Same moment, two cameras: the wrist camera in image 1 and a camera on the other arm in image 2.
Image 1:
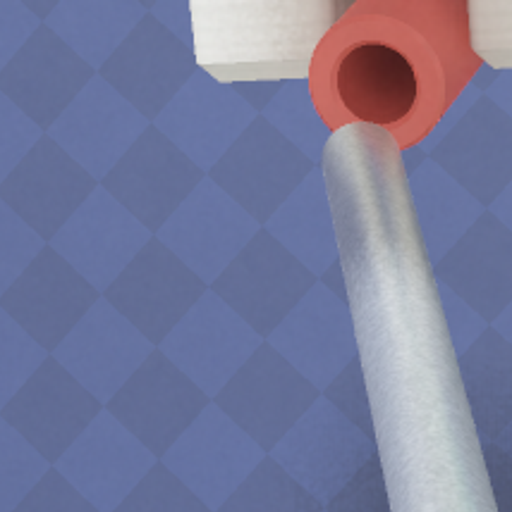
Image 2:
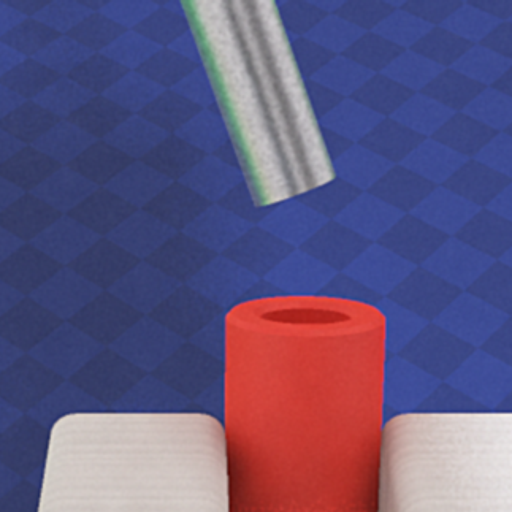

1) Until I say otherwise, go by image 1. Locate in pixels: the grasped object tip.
(360, 159)

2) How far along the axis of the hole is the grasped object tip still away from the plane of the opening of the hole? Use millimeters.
8.4 mm

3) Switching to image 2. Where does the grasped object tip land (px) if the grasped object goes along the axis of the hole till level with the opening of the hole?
(293, 302)

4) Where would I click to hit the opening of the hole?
(305, 312)

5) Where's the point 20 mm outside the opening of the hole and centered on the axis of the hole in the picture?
(311, 31)

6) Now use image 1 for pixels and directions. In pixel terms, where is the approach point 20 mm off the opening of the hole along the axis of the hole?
(303, 169)

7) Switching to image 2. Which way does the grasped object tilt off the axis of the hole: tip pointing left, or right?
right

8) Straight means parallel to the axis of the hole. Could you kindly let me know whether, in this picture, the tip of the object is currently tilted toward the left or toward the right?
The tip is tilted toward the right.

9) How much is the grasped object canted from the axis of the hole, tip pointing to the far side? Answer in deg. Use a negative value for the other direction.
-3

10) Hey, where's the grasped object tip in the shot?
(295, 191)

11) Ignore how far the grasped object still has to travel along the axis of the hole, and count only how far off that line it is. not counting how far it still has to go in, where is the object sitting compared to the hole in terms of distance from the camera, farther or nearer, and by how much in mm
farther, 3.3 mm

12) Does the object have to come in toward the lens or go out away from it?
in

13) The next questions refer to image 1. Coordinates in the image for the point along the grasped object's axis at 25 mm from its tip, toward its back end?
(392, 292)

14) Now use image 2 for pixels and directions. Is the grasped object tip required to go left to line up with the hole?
no

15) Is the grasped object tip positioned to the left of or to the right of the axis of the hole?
left

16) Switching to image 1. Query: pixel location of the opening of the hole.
(375, 86)

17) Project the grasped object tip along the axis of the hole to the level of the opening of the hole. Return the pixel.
(388, 125)

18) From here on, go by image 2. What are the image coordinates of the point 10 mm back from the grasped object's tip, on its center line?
(248, 60)

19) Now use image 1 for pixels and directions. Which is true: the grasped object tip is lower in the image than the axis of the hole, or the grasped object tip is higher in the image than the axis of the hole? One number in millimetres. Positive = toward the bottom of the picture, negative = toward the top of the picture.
3.2

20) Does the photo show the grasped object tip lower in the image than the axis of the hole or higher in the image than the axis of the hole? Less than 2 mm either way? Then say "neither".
lower
